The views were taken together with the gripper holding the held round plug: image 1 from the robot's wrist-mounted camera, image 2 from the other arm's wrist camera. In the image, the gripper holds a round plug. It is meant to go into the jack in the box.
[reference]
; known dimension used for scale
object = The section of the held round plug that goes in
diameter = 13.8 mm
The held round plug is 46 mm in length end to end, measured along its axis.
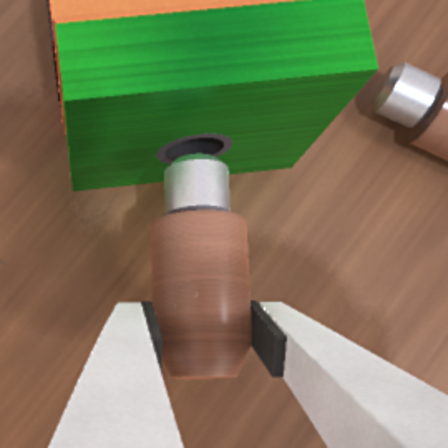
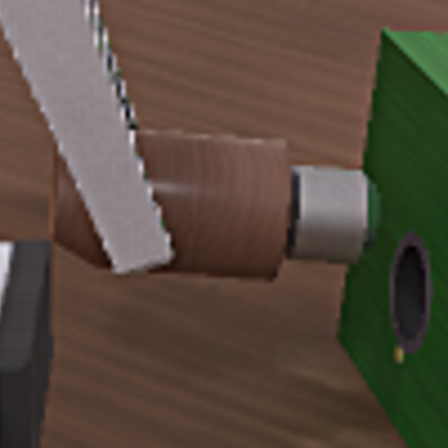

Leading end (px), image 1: (195, 162)
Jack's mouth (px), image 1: (194, 149)
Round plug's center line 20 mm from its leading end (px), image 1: (199, 251)
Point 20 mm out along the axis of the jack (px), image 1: (206, 231)
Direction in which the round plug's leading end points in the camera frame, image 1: [-0.01, -0.98, 0.19]
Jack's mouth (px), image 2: (410, 292)
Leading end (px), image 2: (370, 219)
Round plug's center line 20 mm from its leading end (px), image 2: (236, 208)
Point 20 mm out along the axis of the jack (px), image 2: (280, 290)
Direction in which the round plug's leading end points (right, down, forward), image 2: [0.99, 0.08, 0.15]
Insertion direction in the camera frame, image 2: [0.97, 0.03, 0.25]
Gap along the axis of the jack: 7 mm
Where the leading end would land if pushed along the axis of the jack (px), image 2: (415, 220)
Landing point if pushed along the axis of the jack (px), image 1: (191, 132)
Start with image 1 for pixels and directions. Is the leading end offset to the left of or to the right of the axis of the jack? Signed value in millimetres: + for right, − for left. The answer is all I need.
0
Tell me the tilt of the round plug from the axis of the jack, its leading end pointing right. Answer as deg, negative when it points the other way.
6
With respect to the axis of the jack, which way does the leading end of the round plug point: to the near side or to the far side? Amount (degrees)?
Far side, 2°
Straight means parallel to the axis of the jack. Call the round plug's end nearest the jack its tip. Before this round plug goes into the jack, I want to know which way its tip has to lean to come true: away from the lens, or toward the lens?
Toward the lens
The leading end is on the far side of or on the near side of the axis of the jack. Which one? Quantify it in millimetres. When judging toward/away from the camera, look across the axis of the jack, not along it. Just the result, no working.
Near side, 11 mm
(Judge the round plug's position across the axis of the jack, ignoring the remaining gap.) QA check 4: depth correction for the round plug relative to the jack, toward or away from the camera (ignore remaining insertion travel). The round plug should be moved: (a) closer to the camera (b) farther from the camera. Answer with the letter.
b
